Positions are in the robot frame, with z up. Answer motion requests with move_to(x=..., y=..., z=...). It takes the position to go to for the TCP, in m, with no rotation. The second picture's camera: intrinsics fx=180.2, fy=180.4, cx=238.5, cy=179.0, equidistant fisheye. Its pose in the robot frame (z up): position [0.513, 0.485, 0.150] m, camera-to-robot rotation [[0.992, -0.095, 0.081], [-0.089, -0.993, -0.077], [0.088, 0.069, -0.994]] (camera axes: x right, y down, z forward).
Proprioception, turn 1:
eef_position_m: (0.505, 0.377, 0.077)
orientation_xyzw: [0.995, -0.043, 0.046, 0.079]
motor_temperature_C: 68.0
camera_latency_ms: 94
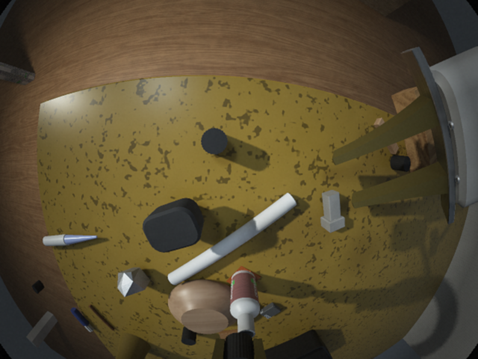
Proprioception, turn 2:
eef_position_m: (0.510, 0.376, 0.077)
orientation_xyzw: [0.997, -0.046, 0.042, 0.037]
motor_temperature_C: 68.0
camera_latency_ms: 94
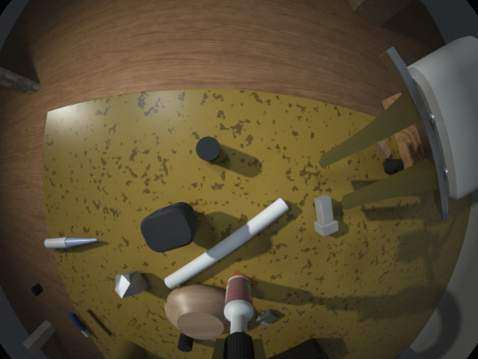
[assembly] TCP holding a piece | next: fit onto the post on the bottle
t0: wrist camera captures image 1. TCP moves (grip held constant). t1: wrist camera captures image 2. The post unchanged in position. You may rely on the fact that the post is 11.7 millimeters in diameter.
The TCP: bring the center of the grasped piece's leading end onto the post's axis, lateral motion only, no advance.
move_to(x=0.510, y=0.376, z=0.077)
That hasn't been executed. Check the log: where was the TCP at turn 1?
(0.505, 0.377, 0.077)
